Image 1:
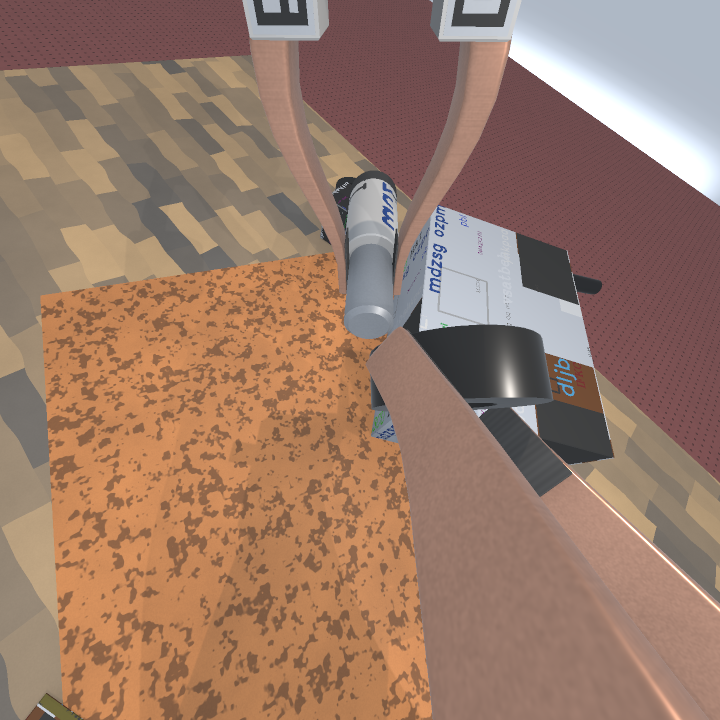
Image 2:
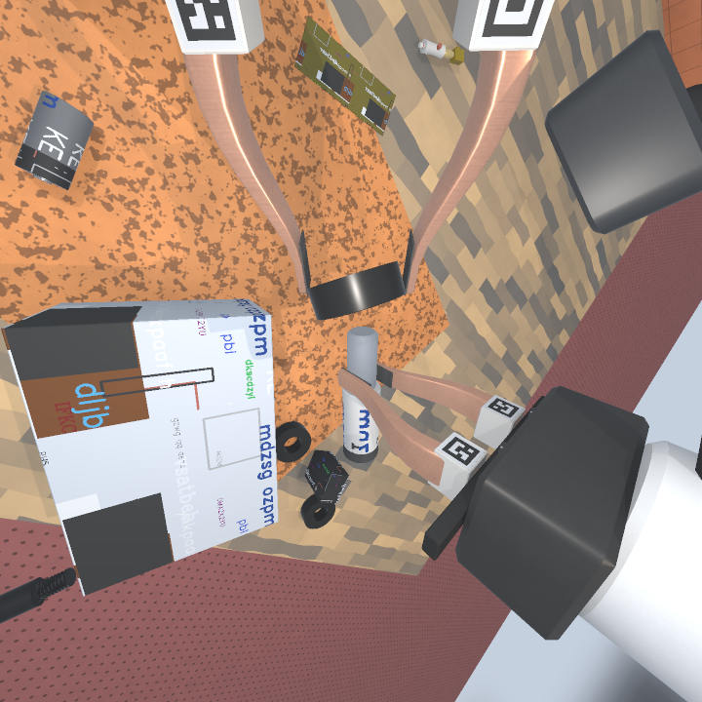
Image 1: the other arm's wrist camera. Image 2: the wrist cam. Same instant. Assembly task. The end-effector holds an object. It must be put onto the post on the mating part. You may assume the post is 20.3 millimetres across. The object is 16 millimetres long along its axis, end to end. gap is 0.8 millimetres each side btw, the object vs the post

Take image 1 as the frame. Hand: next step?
Swing the object's tail end 21° to the near side, pivoting on its leading end. Shift the object 26.6 mm left and 18.3 mm to the far side. Then push it straight on.
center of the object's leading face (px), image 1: [449, 351]
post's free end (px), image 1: [368, 326]
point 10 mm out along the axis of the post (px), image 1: [367, 346]
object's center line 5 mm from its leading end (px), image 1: [451, 368]
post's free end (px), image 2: [362, 331]
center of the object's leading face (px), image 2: [360, 306]
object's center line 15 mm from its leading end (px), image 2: [352, 276]
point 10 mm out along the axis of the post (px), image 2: [362, 316]
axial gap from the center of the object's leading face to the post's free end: 26.9 mm
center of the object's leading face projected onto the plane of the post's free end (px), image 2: [360, 353]
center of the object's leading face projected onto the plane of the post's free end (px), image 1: [439, 287]
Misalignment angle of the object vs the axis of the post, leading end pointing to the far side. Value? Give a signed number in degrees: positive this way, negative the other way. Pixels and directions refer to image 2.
-12
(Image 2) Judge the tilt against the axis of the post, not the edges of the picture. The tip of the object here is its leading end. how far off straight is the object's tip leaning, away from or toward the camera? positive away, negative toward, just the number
-12°
